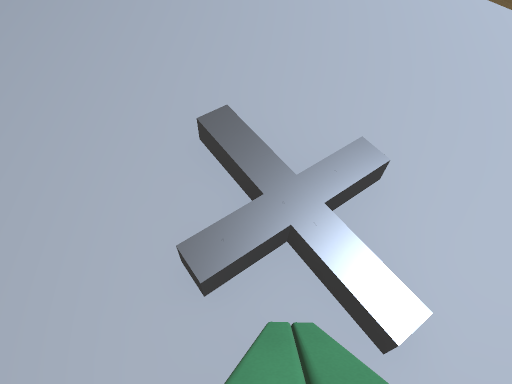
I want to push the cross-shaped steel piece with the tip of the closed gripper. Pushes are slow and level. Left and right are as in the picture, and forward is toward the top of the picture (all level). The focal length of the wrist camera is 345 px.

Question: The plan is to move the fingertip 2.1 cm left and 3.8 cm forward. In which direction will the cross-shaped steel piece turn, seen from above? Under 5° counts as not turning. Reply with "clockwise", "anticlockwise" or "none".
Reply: clockwise
